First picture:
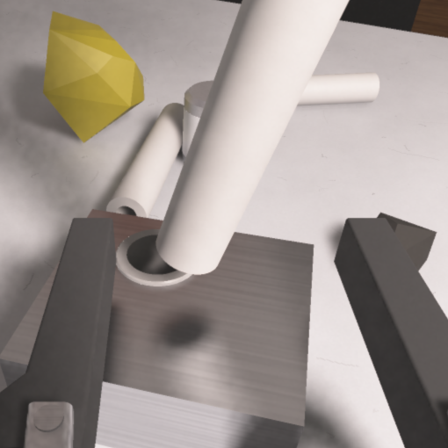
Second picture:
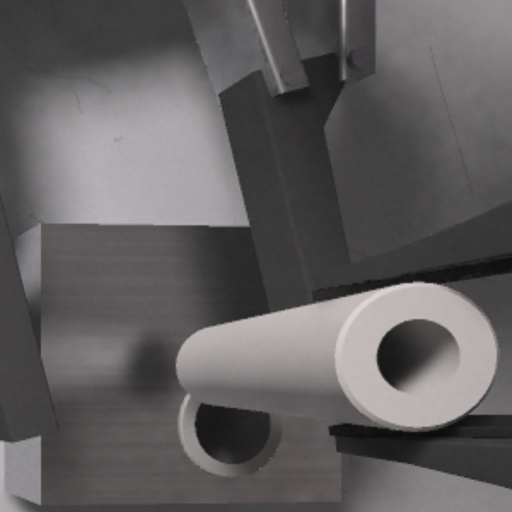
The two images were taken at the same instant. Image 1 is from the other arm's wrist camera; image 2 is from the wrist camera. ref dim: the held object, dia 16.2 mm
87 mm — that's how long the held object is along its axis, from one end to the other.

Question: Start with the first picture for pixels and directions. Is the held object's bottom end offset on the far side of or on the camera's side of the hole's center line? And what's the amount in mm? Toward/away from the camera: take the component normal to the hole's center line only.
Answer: camera's side, 14.7 mm
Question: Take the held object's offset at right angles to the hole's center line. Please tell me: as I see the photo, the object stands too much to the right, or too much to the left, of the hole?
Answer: Too much to the right
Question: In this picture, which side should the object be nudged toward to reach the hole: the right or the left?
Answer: It should be nudged toward the left.
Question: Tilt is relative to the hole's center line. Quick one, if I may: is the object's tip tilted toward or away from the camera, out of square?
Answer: Away
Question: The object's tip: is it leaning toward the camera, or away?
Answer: away
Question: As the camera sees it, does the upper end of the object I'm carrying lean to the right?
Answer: Yes
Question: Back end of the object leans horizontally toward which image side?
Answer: Right
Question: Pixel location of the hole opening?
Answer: [157, 253]
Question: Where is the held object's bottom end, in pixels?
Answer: [188, 249]
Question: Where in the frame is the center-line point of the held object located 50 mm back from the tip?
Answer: [273, 49]
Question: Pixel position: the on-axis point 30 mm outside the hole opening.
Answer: [157, 159]
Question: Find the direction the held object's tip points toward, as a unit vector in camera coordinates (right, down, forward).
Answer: [-0.27, 0.69, 0.67]
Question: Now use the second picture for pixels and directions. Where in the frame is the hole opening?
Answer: [232, 424]
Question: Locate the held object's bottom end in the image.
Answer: [217, 365]
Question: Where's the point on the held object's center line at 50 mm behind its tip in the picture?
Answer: [300, 362]
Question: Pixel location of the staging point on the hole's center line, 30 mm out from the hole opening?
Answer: [319, 430]
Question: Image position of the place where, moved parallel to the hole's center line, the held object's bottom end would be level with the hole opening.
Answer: [184, 367]
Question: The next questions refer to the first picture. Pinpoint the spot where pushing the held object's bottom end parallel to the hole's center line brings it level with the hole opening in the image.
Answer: [185, 290]
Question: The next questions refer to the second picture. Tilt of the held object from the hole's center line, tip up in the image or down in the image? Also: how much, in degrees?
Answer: up, 1 degree
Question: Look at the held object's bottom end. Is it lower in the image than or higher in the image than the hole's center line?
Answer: higher
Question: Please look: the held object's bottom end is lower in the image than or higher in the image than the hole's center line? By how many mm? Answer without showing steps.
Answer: higher, 12.5 mm
